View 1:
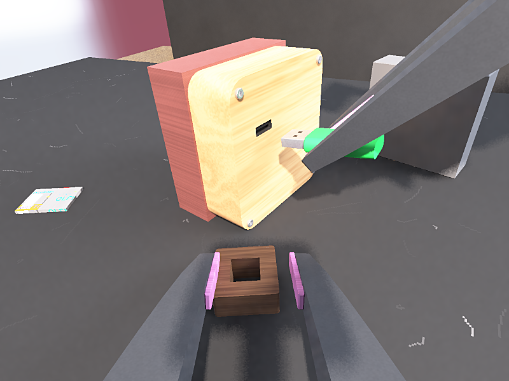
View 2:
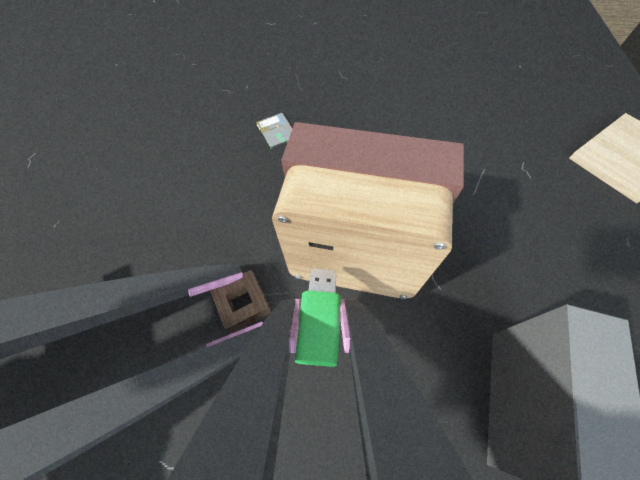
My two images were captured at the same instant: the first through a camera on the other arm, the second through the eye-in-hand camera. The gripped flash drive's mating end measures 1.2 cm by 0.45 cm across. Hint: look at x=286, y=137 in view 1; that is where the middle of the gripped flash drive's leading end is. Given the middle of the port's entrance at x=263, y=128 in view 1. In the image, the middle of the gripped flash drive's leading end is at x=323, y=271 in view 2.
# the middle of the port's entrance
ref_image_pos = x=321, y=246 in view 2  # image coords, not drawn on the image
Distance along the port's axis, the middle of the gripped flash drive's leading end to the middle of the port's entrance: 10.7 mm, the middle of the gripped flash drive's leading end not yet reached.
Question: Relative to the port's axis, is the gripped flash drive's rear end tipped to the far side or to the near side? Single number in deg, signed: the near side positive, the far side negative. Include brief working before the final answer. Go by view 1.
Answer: Tip at x=286, y=137
30 mm back along its center line: x=351, y=143
If it were straight, that would be at x=347, y=154
The difference has a component of 1.5 px to the far side
At about 0.83 px/mm, that's 1.5 / 0.83 = 1.8 mm
Its rear end leans asin(1.8 / 30) = 3° that way, so its tip points to the near side
Final answer: -3
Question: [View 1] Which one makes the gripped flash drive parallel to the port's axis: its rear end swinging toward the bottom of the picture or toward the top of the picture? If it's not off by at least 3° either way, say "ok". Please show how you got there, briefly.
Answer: Tip at x=286, y=137
30 mm back along its center line: x=351, y=143
If it were straight, that would be at x=347, y=154
The difference has a component of 11.6 px toward the top of the picture
At about 2.44 px/mm, that's 11.6 / 2.44 = 4.8 mm
Its rear end leans asin(4.8 / 30) = 9° that way, so its tip points toward the bottom of the picture
Final answer: down
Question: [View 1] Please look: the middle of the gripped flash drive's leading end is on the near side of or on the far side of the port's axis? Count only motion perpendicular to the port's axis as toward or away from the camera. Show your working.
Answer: View 1: tip at x=286, y=137, port at x=263, y=128
View 2: tip at x=323, y=271, port at x=321, y=246
Let g be the gap along the axis, d the offset away from view 1's camera, and s the offset downward in view 1
s ≈ 1.6 mm
In view 1 it looks 11.6 mm out along the axis: 0.82 g + 0.57 d = 11.6
In view 2 it looks 3.9 mm across the axis (right is positive): 0.93 d - 0.37 s = 3.9
Solving: g = 10.8 mm, d = 4.8 mm
Final answer: far side
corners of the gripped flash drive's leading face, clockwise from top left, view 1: x=280, y=137, x=292, y=128, x=292, y=137, x=281, y=147
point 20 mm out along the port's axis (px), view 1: x=300, y=137
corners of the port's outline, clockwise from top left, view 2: x=308, y=241, x=333, y=246, x=333, y=250, x=308, y=246
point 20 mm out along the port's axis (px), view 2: x=311, y=285
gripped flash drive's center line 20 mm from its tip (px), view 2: x=320, y=311
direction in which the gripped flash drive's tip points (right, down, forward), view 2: [0.08, -0.83, 0.55]
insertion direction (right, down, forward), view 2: [0.21, -0.87, 0.45]
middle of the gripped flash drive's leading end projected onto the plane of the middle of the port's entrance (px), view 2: x=328, y=251
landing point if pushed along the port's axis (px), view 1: x=268, y=132
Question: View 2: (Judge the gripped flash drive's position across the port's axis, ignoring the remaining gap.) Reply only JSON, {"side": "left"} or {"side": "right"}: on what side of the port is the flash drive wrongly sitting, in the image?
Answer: {"side": "right"}
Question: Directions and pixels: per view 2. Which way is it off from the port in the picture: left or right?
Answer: Right
